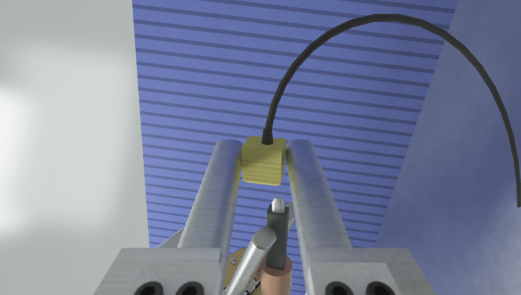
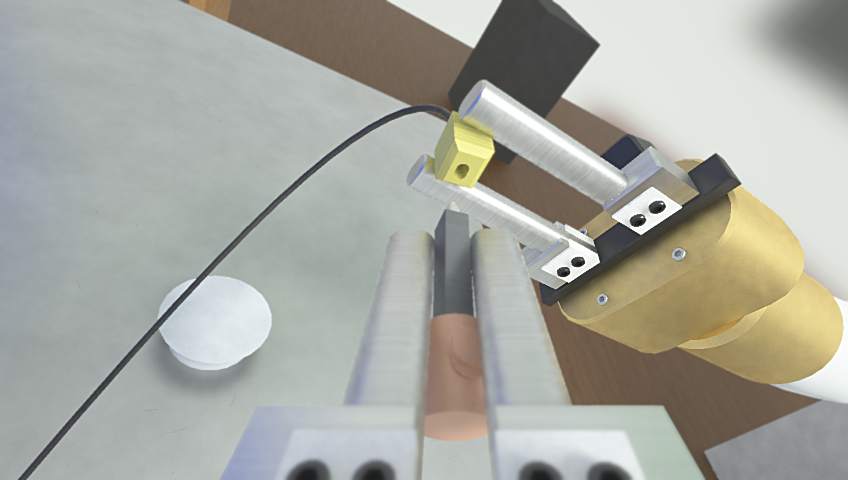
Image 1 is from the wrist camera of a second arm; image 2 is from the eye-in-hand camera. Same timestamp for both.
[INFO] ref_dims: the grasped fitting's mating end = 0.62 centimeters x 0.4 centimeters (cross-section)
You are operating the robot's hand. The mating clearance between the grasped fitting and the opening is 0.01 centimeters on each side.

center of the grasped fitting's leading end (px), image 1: (278, 197)
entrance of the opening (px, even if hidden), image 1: (266, 178)
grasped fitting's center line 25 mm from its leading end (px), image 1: (277, 236)
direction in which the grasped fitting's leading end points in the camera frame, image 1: [0.00, -0.90, -0.44]
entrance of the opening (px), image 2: (461, 171)
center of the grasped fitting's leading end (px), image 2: (450, 205)
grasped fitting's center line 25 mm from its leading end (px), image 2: (452, 268)
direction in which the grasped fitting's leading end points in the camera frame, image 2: [0.02, -0.74, 0.67]
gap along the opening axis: 11 mm
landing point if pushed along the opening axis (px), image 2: (449, 182)
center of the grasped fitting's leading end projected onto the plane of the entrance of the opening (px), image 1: (279, 177)
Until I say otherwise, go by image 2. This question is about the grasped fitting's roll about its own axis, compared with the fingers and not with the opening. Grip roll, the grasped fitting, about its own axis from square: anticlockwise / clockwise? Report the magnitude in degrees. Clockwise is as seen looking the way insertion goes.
20.9° clockwise
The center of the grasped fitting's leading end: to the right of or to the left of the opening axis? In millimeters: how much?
4 mm left
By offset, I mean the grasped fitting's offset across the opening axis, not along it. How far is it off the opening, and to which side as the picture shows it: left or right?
4 mm to the left
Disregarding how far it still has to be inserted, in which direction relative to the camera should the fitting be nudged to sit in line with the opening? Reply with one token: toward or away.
toward
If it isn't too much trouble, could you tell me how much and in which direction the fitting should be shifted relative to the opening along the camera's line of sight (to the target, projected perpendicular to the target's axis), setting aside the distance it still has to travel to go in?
4 mm toward the camera
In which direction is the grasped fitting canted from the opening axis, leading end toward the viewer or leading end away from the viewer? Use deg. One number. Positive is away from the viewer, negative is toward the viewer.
0.8
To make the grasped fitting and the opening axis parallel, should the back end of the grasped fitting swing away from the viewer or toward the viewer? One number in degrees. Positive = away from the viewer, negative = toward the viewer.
0.8
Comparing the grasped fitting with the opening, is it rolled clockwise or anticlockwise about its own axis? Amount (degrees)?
2.7° anticlockwise
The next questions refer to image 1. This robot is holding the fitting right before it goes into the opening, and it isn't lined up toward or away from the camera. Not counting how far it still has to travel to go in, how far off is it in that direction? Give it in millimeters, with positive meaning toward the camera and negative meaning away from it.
-1 mm
